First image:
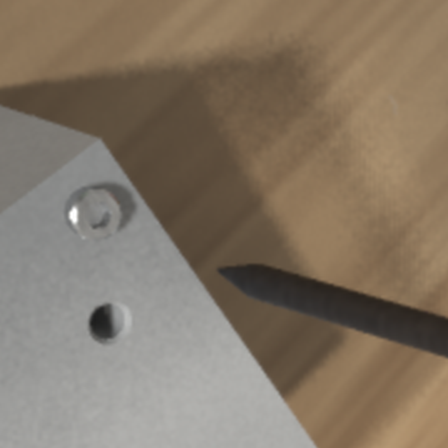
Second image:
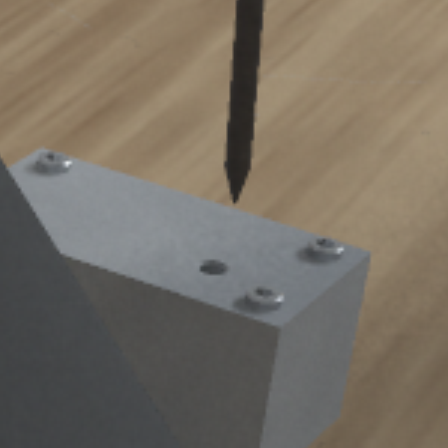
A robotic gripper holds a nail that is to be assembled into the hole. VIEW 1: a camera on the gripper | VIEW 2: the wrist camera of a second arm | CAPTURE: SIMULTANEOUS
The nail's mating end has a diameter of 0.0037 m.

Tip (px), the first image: (219, 270)
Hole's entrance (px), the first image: (110, 322)
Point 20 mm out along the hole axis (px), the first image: (218, 372)
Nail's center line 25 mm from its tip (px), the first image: (396, 322)
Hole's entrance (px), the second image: (212, 267)
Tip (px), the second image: (234, 202)
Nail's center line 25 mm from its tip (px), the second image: (247, 35)
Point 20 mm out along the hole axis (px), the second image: (231, 141)
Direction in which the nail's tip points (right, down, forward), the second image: [0.01, 0.78, 0.63]
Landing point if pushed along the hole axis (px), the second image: (220, 297)
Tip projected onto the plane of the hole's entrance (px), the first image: (138, 238)
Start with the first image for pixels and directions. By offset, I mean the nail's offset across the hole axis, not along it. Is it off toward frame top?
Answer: Yes
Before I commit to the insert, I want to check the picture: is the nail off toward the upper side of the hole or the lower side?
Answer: It's off toward the upper side in the picture.
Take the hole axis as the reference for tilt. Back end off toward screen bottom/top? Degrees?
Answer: Toward screen top, 4°
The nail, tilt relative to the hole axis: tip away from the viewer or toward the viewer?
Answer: Toward
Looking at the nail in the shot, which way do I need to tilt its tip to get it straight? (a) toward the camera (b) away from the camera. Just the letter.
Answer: b
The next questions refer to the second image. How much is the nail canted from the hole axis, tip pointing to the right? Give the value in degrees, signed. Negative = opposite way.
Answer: 4
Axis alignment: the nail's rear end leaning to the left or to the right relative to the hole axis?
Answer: Left
